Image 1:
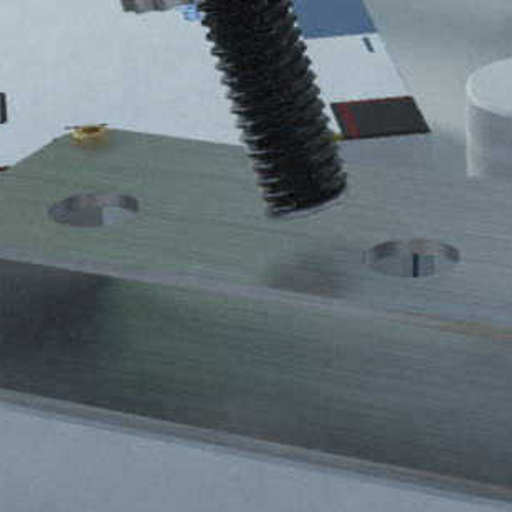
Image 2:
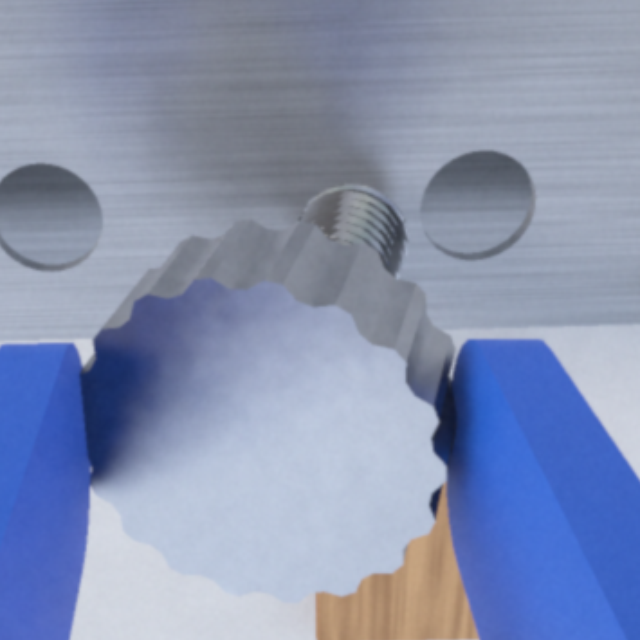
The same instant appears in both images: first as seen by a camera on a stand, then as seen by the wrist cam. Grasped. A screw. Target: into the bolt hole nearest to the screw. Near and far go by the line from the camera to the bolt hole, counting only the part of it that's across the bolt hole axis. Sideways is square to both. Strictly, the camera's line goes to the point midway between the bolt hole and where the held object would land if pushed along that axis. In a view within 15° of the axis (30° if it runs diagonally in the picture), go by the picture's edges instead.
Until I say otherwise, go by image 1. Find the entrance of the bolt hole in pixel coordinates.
(411, 257)

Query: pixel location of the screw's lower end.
(308, 203)

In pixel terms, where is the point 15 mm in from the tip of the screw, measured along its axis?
(272, 92)

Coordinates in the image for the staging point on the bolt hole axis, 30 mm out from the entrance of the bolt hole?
(404, 27)

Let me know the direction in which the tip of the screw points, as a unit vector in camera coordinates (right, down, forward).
[0.31, 0.90, 0.32]

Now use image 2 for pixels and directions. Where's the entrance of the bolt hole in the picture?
(477, 206)

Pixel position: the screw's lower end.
(353, 236)

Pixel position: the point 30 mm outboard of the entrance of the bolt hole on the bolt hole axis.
(544, 334)

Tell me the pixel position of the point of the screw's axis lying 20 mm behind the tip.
(312, 324)

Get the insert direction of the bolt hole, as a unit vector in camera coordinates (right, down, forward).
[0.00, -0.54, 0.84]

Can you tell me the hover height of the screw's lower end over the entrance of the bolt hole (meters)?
0.0056

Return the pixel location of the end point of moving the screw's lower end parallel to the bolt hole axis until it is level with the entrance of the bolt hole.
(349, 216)

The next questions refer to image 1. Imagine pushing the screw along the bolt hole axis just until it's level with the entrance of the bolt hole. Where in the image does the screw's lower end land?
(310, 244)

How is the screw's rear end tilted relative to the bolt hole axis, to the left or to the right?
Left

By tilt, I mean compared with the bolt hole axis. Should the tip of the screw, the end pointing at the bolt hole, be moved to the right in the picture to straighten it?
No

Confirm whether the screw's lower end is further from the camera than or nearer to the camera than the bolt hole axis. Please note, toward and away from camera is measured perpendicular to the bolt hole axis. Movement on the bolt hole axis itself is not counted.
Further

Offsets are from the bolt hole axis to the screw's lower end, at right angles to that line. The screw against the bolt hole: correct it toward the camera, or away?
toward the camera

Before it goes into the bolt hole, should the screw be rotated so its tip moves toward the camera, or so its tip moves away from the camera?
It should be rotated so its tip moves away from the camera.

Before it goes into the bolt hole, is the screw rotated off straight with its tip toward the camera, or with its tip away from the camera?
It's rotated with its tip toward the camera.
